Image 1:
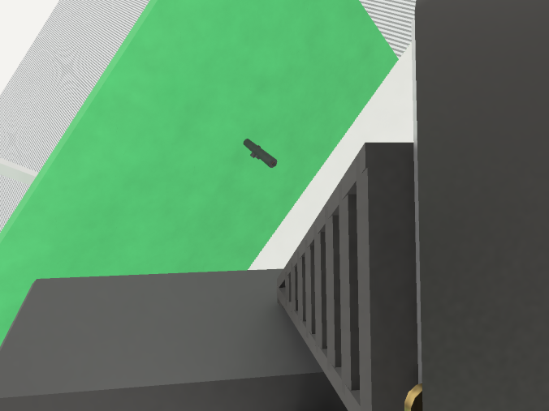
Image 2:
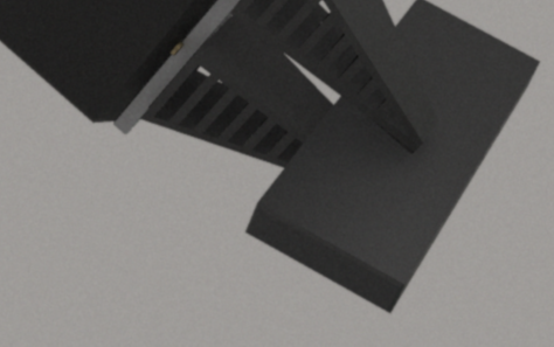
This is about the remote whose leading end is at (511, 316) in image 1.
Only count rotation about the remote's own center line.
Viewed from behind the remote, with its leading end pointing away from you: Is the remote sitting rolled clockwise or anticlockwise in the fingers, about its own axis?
clockwise
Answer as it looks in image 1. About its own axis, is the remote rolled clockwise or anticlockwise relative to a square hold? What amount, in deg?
16.2° clockwise
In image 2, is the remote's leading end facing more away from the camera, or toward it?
toward
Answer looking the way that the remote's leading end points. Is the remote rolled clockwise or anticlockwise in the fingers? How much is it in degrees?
16.2° clockwise
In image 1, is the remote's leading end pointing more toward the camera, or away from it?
away
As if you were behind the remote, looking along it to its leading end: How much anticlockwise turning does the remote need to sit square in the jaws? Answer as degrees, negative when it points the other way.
16.2
